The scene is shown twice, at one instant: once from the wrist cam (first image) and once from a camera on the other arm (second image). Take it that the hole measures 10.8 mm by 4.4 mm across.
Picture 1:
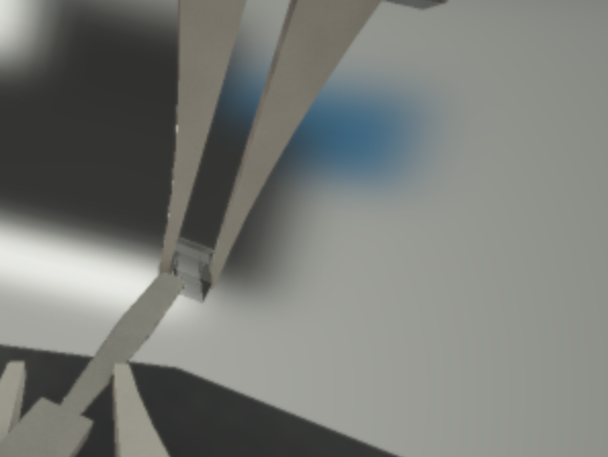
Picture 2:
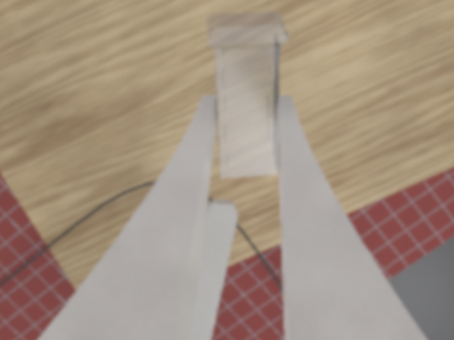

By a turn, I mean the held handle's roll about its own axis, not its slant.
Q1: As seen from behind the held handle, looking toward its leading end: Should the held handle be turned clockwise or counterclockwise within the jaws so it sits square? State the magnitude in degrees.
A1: 18.1° counterclockwise
